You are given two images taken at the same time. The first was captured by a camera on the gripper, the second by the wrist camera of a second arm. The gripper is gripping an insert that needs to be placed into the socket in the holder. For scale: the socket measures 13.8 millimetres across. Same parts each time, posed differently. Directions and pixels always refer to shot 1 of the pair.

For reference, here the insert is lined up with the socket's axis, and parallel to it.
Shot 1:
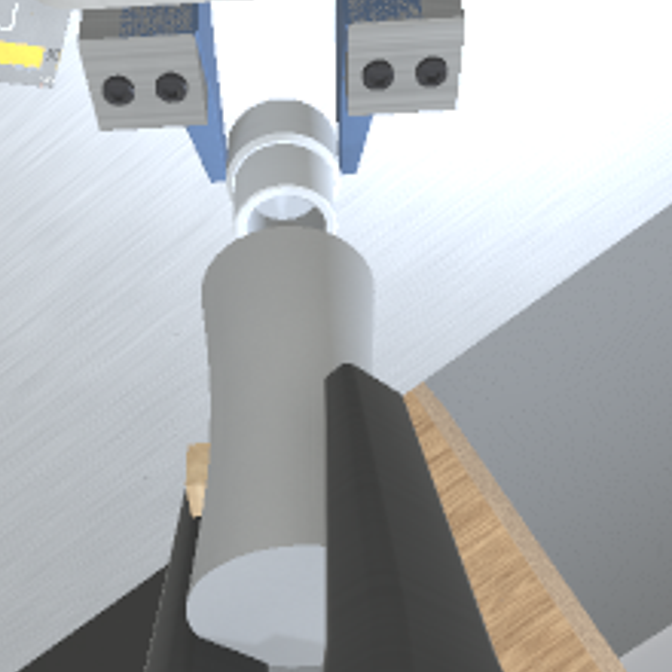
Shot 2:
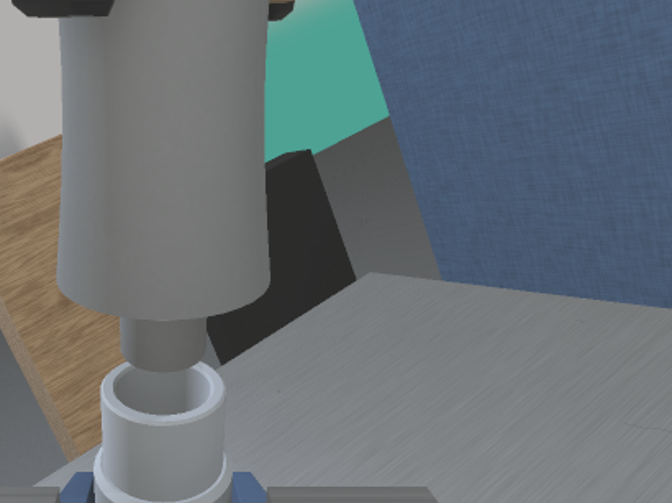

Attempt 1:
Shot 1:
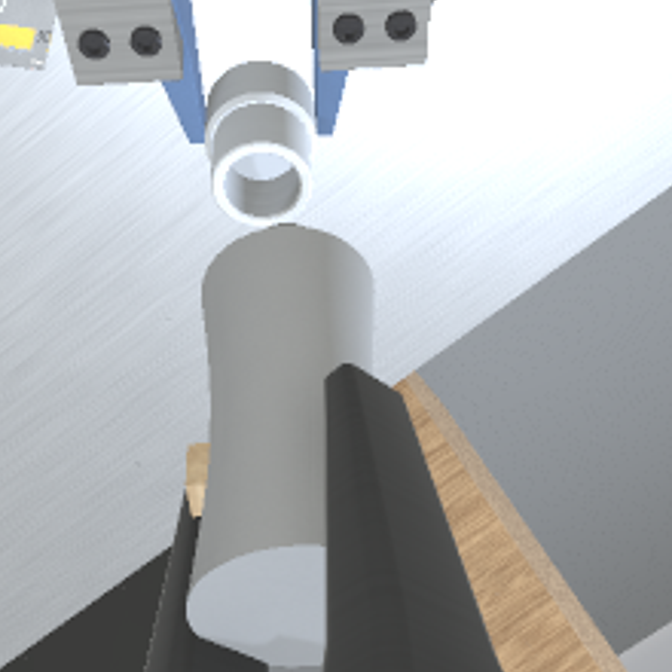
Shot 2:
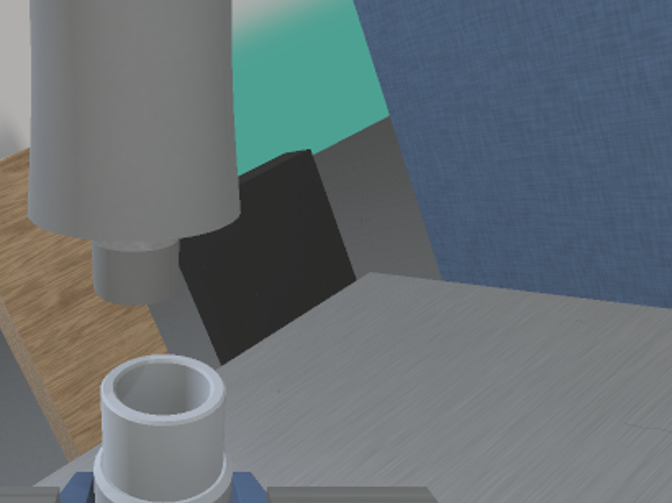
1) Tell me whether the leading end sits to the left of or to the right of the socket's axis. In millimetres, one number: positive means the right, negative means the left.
4.0

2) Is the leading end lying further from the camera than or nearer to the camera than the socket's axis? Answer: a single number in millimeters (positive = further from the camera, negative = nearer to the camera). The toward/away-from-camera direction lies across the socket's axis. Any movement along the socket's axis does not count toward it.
3.2
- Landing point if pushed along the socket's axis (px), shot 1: (284, 201)
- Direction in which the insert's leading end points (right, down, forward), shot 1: [-0.03, -0.73, 0.68]

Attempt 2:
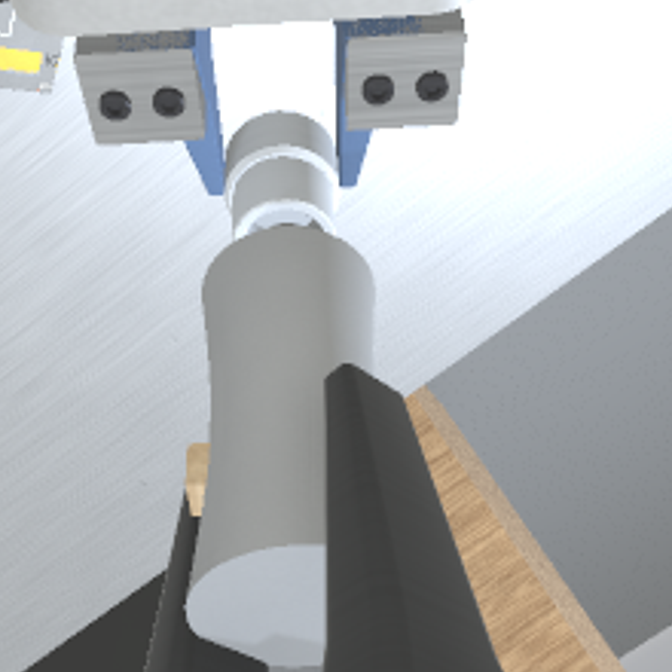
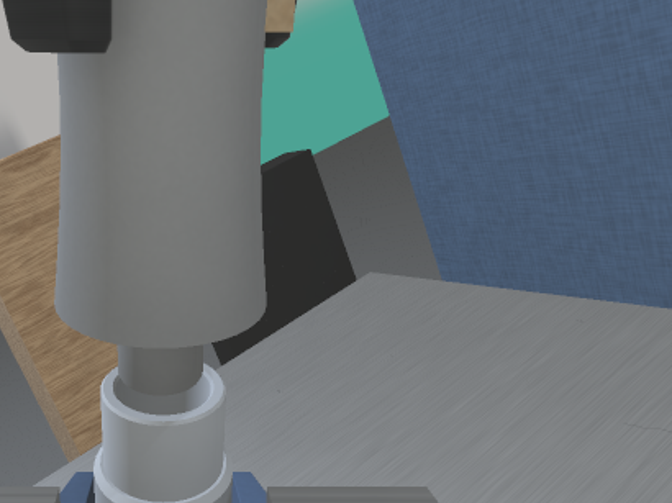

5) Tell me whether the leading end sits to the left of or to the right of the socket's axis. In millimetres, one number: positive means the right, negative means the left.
0.4

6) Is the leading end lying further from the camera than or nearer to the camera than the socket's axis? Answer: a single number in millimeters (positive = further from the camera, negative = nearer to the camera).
-0.4
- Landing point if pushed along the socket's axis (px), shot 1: (286, 241)
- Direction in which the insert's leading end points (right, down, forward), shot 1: [-0.03, -0.73, 0.68]

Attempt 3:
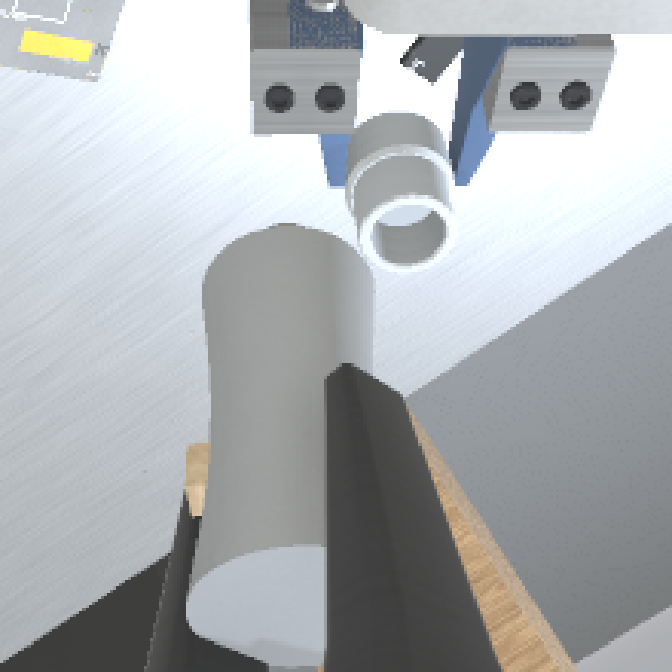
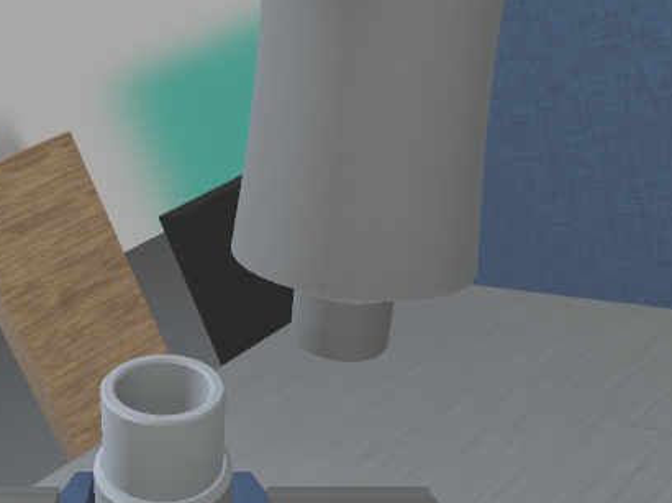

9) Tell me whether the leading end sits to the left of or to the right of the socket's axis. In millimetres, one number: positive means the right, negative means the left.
-21.6

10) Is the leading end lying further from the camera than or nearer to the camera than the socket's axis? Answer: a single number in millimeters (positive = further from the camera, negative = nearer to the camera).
-8.8
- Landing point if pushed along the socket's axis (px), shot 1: (284, 211)
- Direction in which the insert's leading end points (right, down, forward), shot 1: [-0.03, -0.73, 0.68]

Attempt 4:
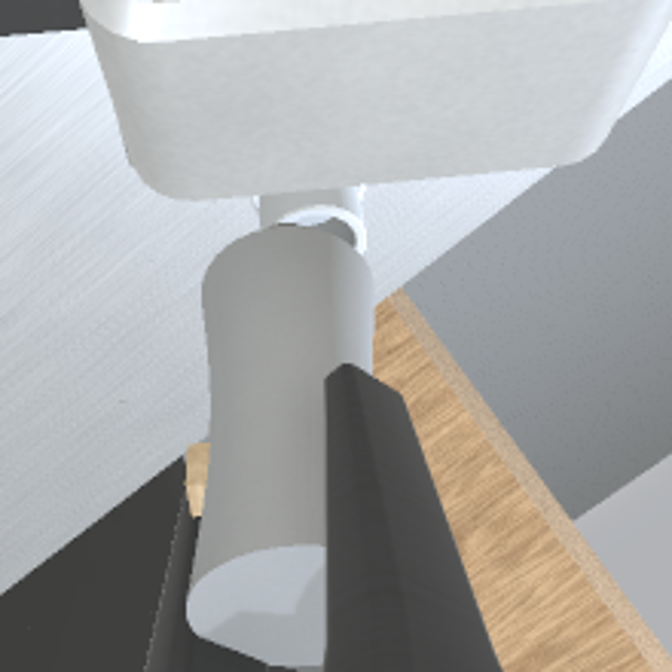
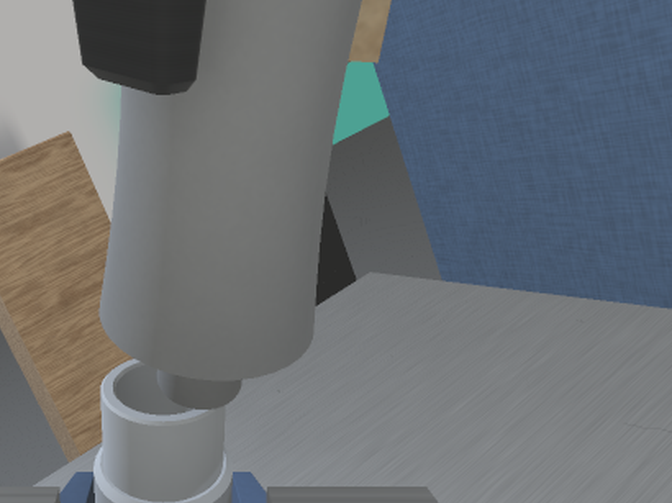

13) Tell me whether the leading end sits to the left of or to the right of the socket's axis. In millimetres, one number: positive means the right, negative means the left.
-5.0

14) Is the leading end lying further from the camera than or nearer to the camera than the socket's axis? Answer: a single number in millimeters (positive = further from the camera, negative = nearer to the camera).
-1.0
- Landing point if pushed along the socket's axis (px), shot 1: (285, 245)
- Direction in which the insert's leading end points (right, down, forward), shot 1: [-0.03, -0.73, 0.68]

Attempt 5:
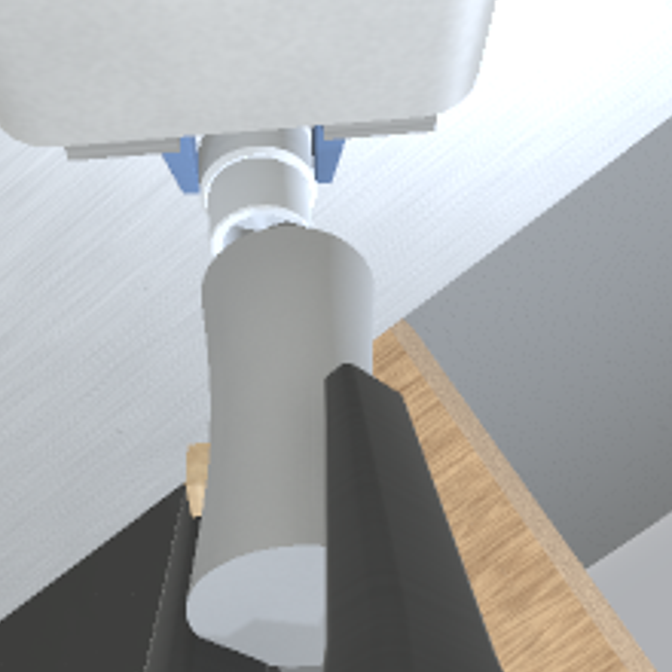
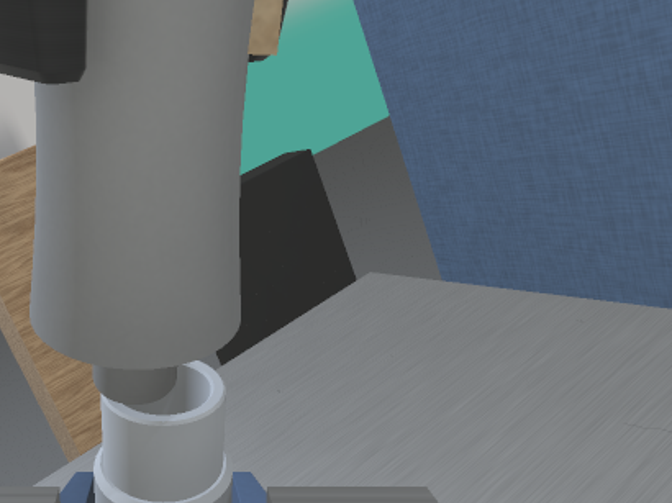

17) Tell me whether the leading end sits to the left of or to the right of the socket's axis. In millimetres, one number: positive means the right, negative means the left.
4.1
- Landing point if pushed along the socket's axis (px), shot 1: (285, 246)
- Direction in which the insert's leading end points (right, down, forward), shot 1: [-0.03, -0.73, 0.68]
